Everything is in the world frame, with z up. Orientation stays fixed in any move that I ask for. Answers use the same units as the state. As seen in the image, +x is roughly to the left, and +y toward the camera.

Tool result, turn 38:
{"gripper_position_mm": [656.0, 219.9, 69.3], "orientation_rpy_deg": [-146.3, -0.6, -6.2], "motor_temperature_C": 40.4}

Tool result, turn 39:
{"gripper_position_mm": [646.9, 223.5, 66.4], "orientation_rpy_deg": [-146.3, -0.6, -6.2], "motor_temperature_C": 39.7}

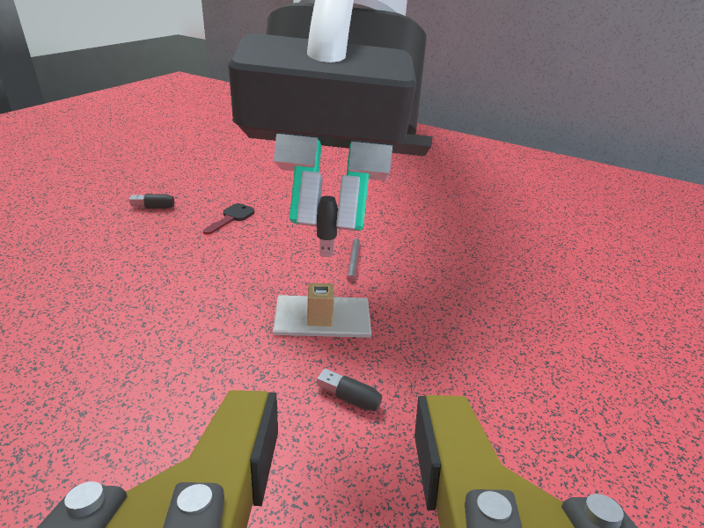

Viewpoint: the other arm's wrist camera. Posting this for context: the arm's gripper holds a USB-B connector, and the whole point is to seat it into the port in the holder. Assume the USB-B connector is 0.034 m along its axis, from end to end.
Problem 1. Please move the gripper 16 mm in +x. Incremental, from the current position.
[16.0, 0.0, 0.0]

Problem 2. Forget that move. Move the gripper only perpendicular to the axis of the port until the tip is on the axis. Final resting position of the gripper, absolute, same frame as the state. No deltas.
[649.0, 229.3, 66.4]

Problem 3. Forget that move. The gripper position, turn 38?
[656.0, 219.9, 69.3]

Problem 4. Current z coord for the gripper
66.4
